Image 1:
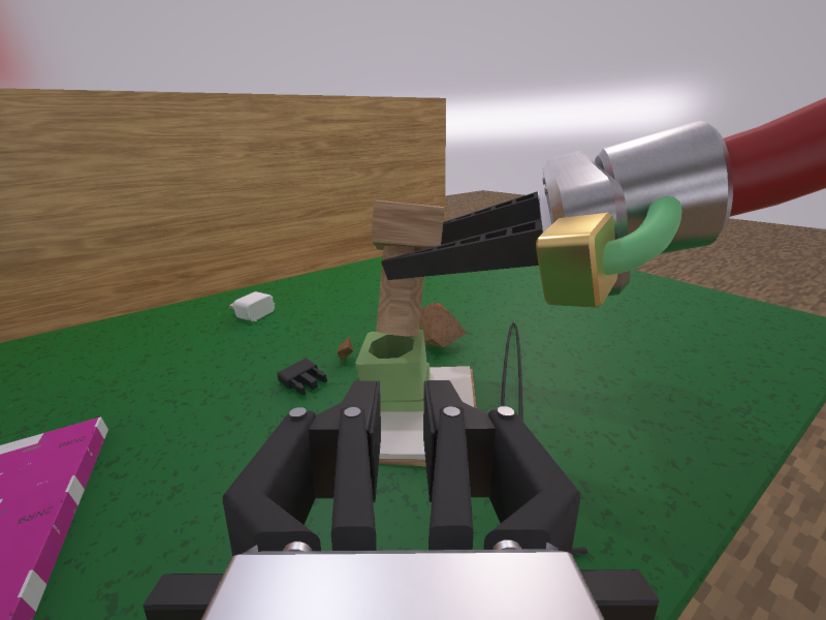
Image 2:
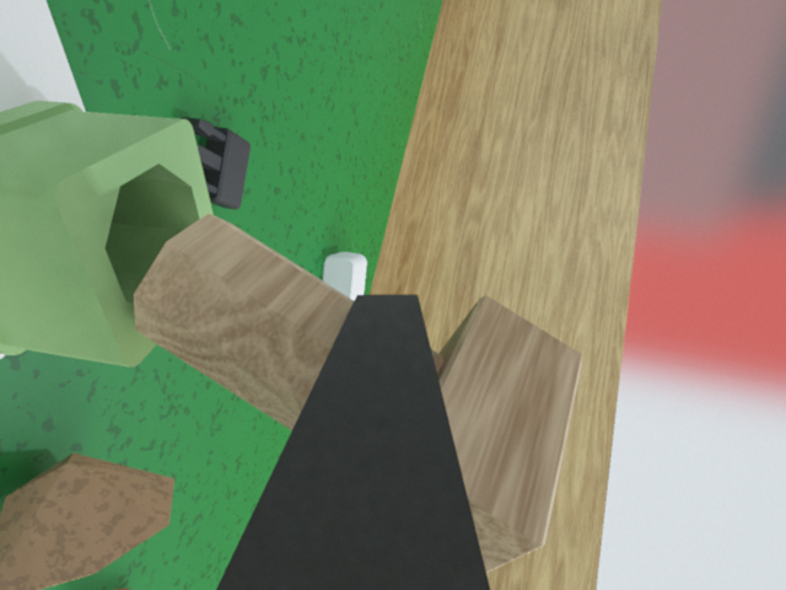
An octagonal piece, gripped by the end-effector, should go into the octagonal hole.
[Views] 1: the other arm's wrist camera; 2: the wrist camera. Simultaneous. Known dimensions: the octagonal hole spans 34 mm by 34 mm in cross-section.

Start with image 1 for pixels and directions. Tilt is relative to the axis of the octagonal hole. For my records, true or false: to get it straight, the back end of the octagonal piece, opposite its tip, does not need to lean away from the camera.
True
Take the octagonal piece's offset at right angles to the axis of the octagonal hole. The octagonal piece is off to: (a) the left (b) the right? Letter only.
b
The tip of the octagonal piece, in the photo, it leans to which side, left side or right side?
left
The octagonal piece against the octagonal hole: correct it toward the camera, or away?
toward the camera
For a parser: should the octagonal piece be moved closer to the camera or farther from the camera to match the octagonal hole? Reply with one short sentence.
It should be moved closer to the camera.
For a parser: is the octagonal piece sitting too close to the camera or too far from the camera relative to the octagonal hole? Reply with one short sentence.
It is too far from the camera.
